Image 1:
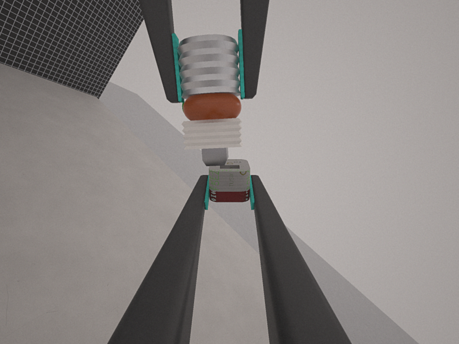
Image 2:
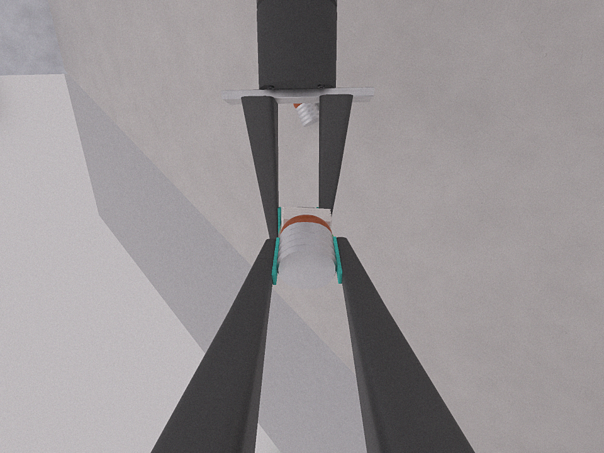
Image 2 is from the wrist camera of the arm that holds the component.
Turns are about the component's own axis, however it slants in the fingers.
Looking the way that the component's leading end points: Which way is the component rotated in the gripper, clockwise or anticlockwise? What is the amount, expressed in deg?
5° clockwise

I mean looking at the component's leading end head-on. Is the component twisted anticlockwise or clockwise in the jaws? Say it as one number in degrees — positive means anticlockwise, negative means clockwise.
5
